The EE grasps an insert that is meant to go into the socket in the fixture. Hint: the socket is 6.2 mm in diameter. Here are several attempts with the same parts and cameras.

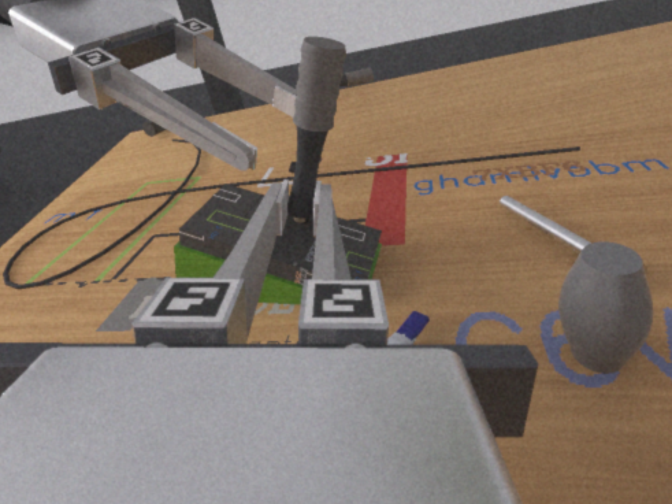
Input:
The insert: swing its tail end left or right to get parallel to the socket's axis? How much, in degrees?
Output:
0.0 deg
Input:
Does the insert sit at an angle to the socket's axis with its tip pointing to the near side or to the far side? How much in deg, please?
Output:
0.0 deg
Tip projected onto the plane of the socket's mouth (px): (299, 219)

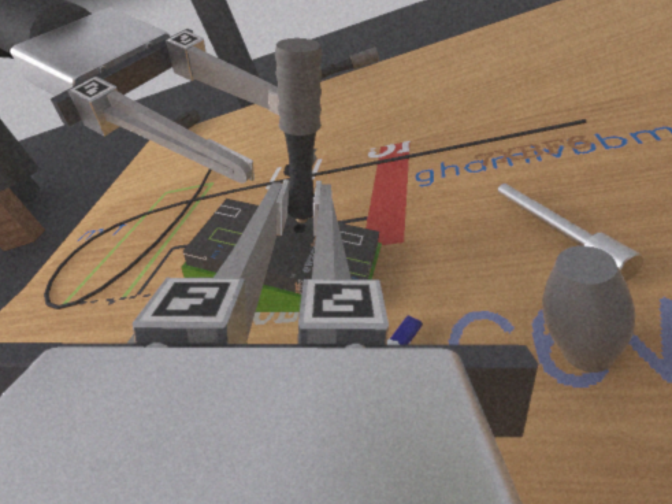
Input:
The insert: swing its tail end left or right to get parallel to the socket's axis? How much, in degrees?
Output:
0.1 deg left
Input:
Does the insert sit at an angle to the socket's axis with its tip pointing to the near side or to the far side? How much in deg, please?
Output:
0.2 deg to the near side
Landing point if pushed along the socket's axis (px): (302, 229)

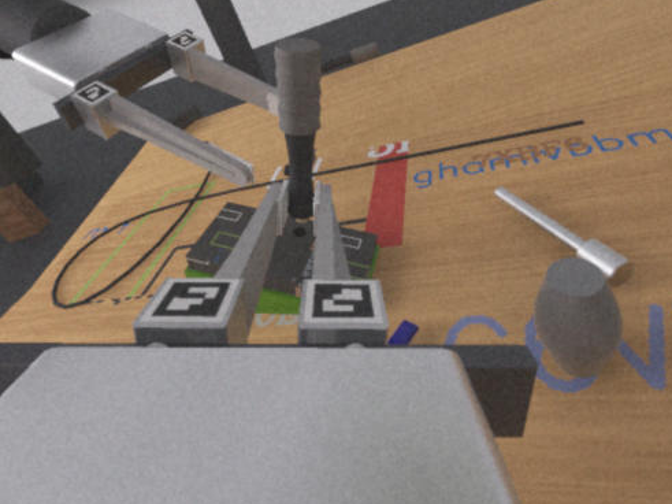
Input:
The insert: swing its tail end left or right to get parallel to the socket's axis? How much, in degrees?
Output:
0.6 deg left
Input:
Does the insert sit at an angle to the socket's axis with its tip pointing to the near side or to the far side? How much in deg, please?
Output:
1.5 deg to the near side
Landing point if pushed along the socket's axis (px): (302, 235)

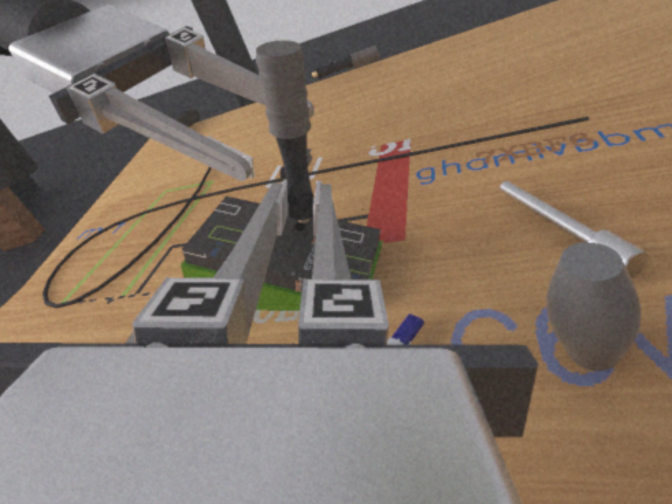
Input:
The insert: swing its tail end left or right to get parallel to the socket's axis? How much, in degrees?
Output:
5.4 deg right
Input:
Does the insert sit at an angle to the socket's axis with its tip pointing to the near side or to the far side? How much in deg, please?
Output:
1.5 deg to the far side
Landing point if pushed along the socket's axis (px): (304, 226)

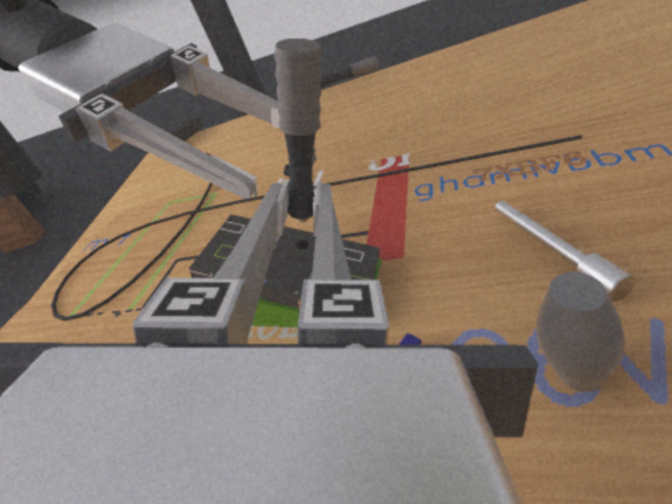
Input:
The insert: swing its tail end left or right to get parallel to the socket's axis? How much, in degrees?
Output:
0.0 deg
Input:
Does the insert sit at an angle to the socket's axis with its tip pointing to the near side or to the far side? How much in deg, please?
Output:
0.0 deg
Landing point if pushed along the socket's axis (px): (302, 244)

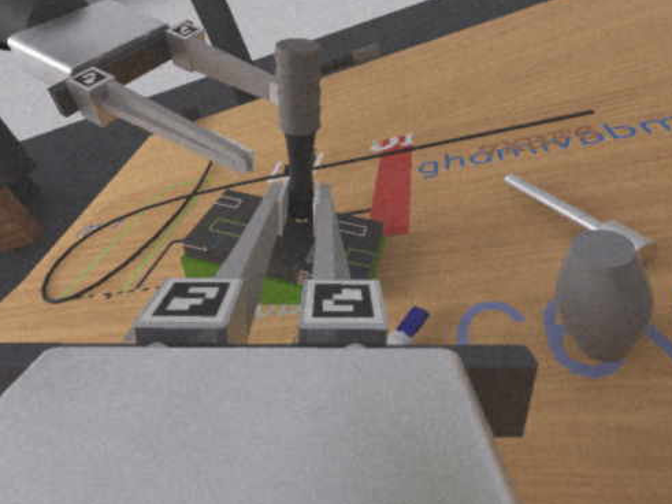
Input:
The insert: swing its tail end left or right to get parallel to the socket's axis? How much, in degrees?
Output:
0.0 deg
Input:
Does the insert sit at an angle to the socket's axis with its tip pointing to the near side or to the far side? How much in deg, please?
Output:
0.2 deg to the far side
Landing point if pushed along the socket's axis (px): (302, 219)

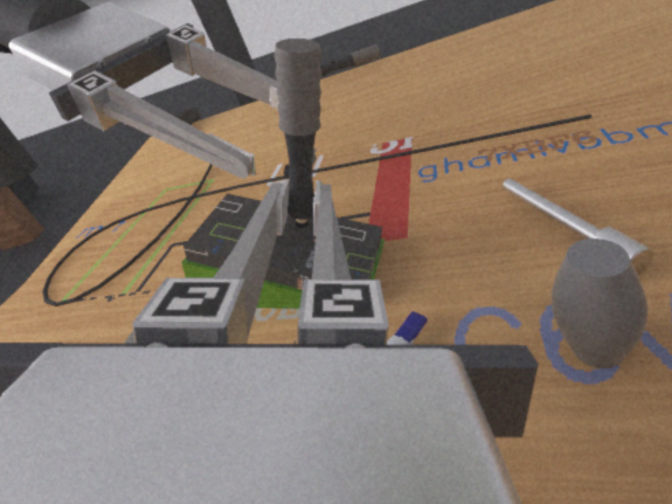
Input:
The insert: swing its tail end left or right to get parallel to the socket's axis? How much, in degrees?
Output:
0.1 deg right
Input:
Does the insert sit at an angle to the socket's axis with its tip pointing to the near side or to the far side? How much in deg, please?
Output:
0.0 deg
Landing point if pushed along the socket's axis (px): (302, 223)

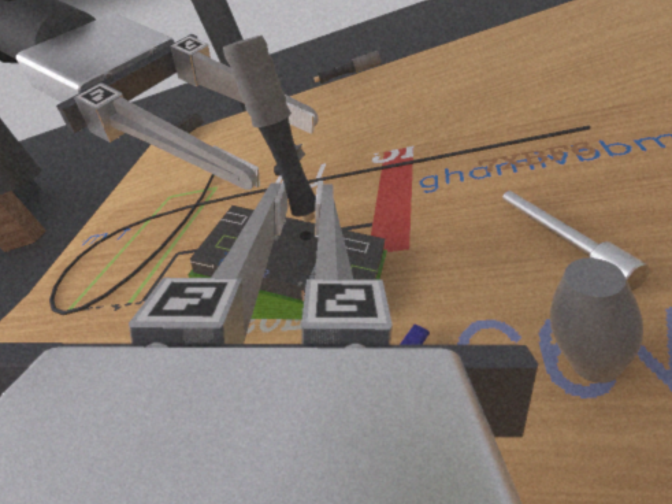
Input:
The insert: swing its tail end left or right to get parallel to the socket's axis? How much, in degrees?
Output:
17.3 deg right
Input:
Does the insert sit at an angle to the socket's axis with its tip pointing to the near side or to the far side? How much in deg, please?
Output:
11.9 deg to the near side
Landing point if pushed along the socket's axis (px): (309, 237)
